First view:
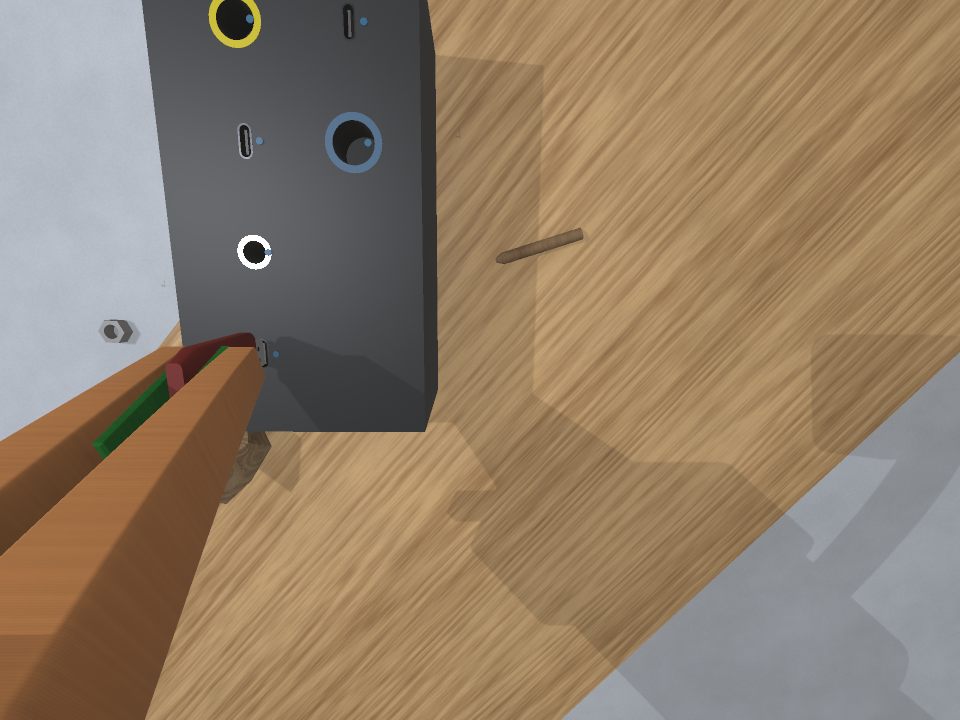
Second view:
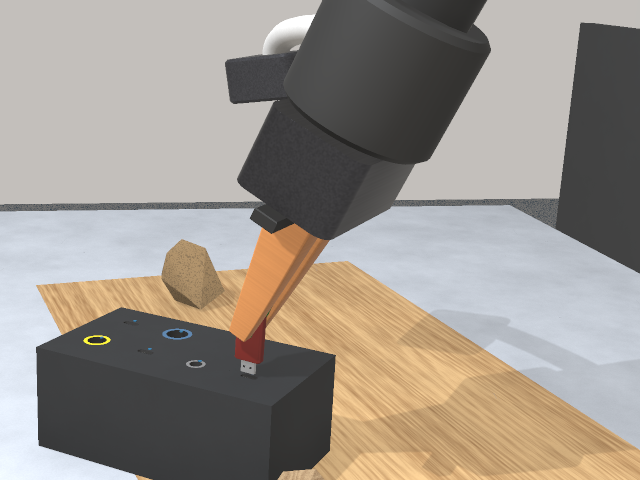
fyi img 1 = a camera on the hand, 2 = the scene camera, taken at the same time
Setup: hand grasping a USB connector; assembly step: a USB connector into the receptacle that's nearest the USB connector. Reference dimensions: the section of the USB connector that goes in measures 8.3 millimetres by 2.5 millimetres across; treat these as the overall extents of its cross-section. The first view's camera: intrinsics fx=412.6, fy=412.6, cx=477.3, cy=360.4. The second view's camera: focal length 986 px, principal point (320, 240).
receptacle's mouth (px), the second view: (248, 376)
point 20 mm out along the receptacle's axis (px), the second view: (250, 339)
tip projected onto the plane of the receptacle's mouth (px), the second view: (247, 376)
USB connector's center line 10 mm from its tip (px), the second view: (249, 353)
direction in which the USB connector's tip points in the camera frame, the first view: [-0.02, -0.21, 0.98]
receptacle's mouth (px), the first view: (263, 353)
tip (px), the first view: (260, 352)
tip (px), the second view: (248, 372)
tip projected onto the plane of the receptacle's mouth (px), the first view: (263, 351)
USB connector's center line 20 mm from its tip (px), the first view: (222, 367)

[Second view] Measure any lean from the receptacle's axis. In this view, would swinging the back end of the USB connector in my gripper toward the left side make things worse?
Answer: No

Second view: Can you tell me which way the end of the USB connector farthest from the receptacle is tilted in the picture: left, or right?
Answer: Right
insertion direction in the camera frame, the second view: [-0.05, 0.96, 0.26]
